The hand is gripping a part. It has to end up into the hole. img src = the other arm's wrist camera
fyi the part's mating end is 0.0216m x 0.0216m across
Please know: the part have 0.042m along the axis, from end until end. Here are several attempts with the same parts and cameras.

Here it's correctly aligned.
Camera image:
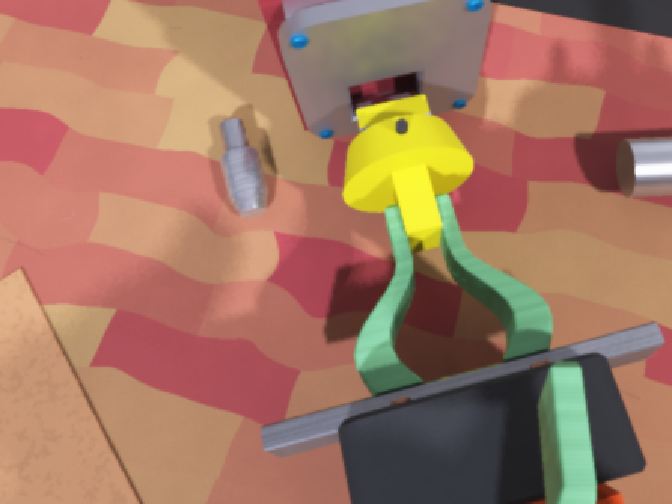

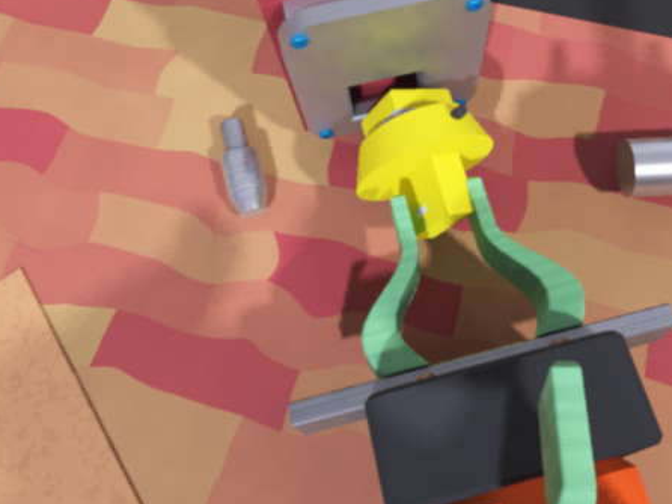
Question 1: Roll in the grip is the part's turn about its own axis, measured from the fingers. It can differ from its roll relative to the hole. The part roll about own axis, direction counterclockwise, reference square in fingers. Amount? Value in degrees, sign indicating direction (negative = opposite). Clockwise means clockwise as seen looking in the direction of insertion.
-28

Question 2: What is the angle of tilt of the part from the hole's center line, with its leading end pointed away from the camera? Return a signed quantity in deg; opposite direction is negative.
-3

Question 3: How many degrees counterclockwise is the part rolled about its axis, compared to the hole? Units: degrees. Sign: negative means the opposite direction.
-28
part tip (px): (403, 104)
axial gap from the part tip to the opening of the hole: 2.9 mm

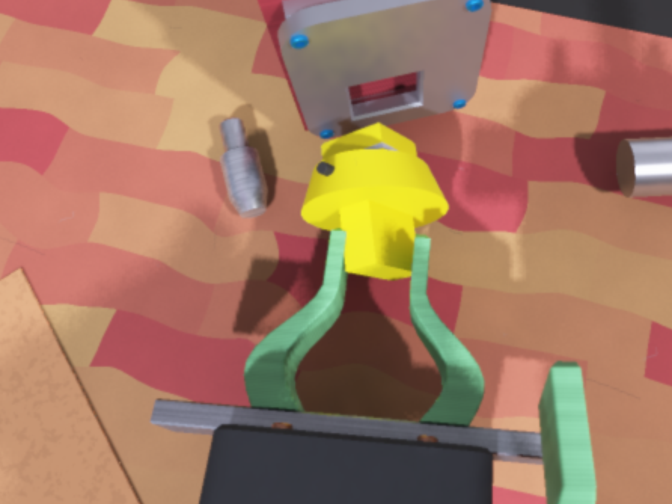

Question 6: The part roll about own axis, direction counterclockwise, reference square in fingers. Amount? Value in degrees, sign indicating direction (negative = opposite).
+30

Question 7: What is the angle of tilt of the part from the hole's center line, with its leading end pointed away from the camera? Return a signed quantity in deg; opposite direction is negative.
0

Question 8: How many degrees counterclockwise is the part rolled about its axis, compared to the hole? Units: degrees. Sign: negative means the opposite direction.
+30
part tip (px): (368, 142)
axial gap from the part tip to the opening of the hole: 13.1 mm

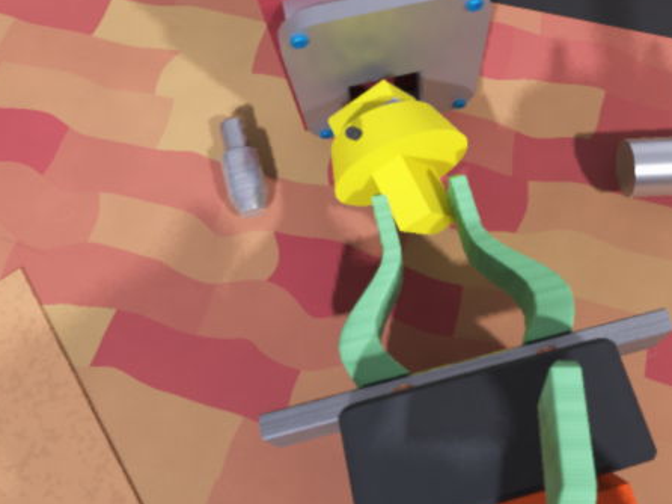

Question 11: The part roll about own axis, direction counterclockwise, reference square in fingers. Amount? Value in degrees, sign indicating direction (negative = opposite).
+26

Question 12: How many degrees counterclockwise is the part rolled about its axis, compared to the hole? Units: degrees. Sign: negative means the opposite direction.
+26
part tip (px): (371, 106)
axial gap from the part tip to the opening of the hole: 5.2 mm

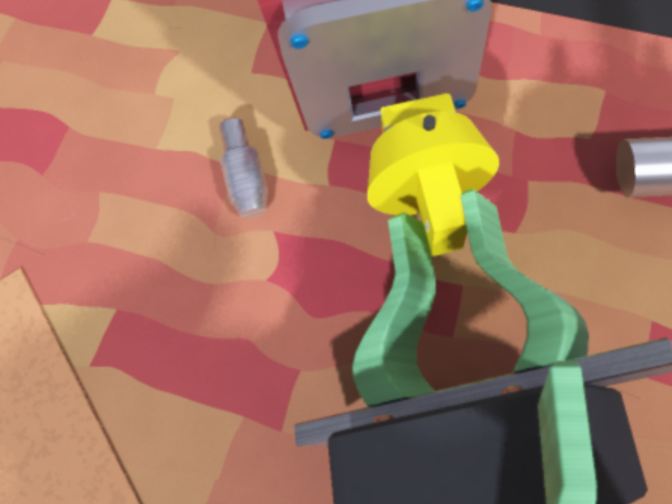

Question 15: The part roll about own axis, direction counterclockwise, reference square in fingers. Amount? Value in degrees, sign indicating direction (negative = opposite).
-28

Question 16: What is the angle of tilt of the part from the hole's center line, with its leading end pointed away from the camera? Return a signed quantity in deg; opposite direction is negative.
+2

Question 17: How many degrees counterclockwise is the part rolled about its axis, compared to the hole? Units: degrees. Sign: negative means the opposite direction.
-1
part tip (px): (414, 115)
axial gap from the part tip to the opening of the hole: 9.4 mm

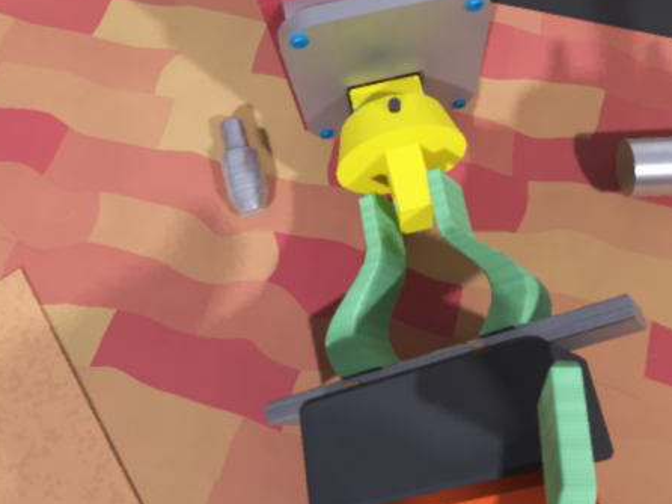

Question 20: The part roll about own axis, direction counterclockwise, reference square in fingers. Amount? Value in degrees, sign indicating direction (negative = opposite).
-25

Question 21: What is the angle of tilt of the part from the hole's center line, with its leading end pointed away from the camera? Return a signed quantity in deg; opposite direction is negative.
0

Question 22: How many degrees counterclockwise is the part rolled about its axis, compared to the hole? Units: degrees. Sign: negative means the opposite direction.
0
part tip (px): (385, 97)
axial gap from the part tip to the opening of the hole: 0.2 mm

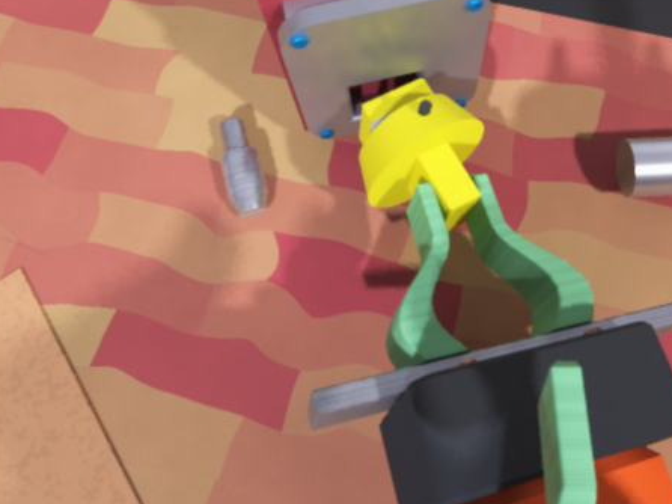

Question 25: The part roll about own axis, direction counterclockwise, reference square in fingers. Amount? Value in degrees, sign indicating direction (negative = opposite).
+6

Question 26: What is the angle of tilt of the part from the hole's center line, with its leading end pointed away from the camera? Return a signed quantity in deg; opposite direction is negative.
-2

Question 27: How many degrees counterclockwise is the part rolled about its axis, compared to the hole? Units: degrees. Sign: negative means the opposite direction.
-8
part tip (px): (389, 107)
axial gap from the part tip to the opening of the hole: 3.9 mm

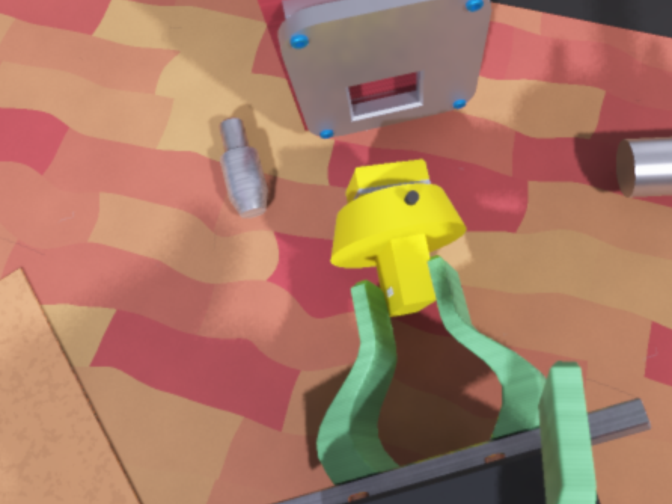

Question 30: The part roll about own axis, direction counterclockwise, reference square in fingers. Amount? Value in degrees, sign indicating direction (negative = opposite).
-30

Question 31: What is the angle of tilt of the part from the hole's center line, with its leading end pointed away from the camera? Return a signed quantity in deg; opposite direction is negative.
-3

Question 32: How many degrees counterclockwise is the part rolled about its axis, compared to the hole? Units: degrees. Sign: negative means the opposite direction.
-12
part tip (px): (383, 174)
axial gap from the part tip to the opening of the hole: 24.5 mm
